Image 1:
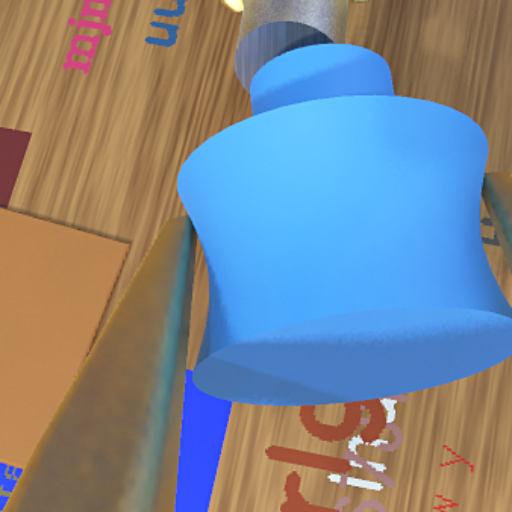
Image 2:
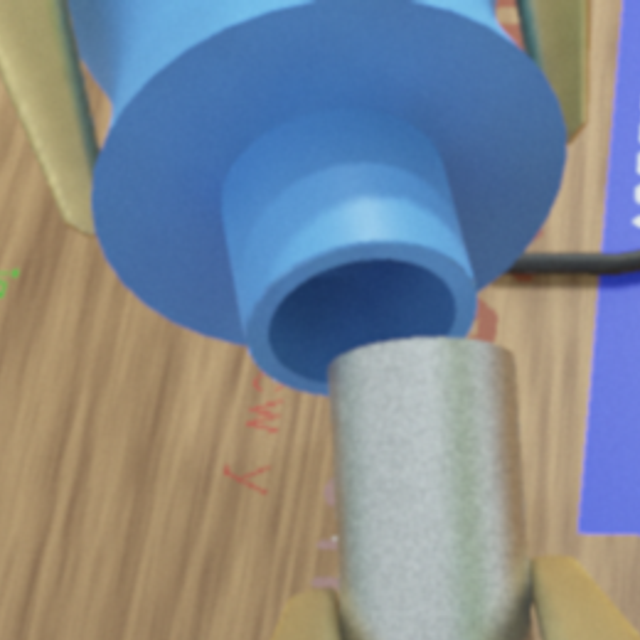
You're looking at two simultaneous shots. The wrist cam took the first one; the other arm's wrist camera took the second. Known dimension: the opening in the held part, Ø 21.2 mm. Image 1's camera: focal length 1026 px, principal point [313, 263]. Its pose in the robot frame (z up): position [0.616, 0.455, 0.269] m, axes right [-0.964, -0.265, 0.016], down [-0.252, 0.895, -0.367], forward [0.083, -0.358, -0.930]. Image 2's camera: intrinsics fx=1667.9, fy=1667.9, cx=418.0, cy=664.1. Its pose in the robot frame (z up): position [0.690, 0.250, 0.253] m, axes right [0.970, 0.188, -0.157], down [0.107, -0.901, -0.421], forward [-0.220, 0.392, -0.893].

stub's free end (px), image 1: [288, 66]
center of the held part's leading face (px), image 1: [320, 82]
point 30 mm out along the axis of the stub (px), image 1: [274, 176]
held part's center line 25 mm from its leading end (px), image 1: [337, 204]
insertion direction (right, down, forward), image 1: [0.06, -0.75, 0.66]
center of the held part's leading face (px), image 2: [362, 324]
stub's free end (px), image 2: [421, 366]
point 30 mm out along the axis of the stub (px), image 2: [407, 107]
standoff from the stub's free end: 0.51 cm
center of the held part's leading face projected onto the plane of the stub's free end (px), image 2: [365, 369]
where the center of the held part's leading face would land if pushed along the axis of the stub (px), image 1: [321, 65]
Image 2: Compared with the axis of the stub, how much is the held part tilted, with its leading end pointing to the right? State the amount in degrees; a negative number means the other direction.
8
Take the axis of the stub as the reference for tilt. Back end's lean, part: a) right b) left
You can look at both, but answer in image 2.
b
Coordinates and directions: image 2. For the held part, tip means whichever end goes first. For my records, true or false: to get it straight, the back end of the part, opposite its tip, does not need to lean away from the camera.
True
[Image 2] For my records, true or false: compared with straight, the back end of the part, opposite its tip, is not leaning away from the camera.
False
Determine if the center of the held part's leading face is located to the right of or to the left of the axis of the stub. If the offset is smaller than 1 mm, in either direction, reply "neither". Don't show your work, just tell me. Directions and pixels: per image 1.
right
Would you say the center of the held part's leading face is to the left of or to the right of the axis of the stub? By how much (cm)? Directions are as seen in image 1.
0.62 cm right
